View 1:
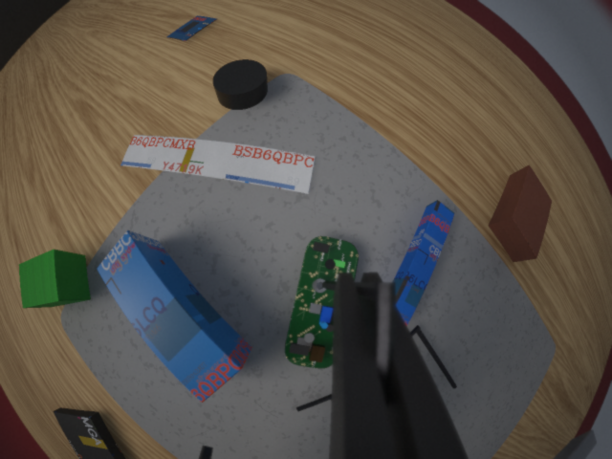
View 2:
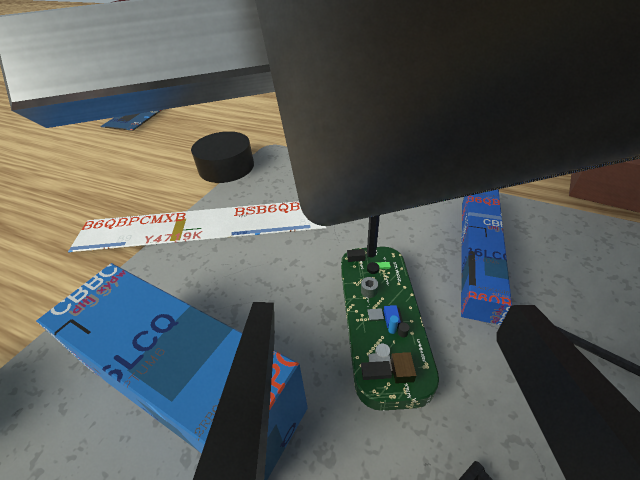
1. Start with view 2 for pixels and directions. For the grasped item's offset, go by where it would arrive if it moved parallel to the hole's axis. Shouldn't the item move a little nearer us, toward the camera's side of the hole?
Yes
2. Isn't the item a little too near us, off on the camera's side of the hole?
No
